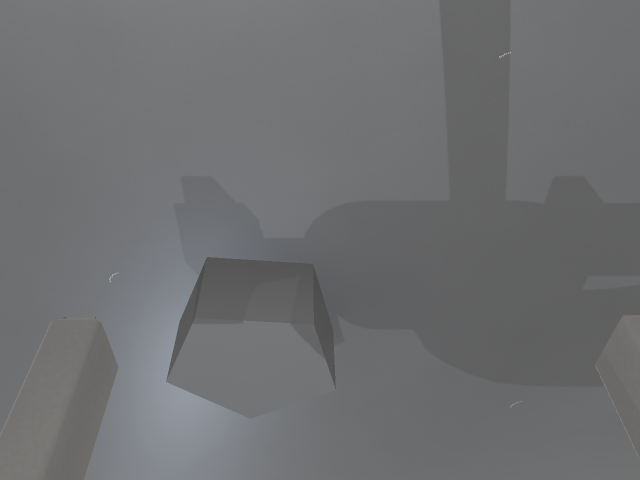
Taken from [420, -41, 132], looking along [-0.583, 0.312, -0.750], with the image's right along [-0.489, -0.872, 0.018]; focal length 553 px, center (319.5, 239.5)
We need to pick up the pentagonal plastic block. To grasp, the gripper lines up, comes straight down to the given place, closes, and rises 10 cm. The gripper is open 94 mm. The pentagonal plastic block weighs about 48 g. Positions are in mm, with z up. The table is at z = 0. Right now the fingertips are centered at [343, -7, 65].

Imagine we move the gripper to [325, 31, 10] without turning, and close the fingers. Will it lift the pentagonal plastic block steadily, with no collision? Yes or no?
No

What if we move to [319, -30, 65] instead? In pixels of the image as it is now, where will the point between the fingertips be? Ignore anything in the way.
[513, 363]

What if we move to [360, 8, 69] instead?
[240, 329]

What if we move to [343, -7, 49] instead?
[355, 278]

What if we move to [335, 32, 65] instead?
[215, 413]

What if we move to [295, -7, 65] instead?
[448, 444]

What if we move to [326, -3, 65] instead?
[374, 385]

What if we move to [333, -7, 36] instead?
[368, 262]
